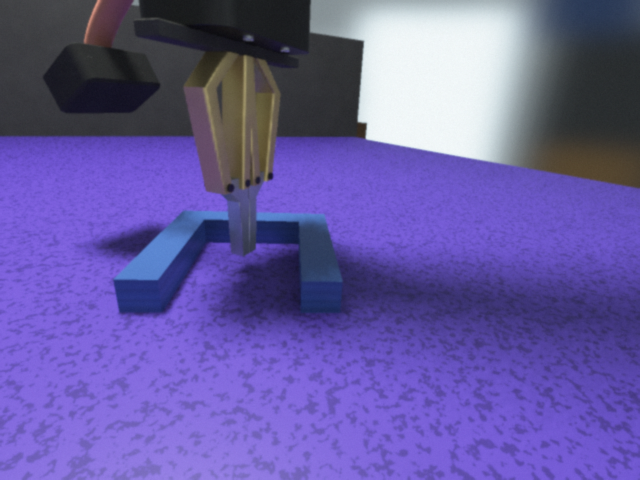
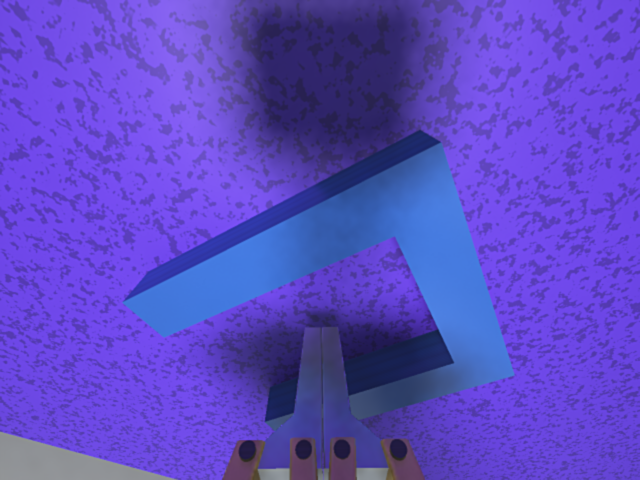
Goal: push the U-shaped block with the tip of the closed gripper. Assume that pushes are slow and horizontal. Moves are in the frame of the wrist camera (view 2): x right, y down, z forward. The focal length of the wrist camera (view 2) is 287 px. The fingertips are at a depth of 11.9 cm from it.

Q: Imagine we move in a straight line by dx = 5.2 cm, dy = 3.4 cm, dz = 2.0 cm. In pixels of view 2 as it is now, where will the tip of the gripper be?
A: (428, 390)

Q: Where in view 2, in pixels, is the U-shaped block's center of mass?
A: (360, 315)

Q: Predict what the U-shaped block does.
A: It slides, and turns counterclockwise by about 10° (seen from above).

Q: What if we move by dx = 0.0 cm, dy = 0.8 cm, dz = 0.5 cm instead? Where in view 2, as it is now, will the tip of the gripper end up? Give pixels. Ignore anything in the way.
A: (321, 350)

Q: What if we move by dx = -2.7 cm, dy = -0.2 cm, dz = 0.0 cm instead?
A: (257, 331)

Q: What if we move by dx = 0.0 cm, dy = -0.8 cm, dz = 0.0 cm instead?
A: (321, 315)

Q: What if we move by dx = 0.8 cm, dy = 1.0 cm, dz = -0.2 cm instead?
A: (340, 361)

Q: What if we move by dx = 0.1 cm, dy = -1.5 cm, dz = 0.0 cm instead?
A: (324, 299)
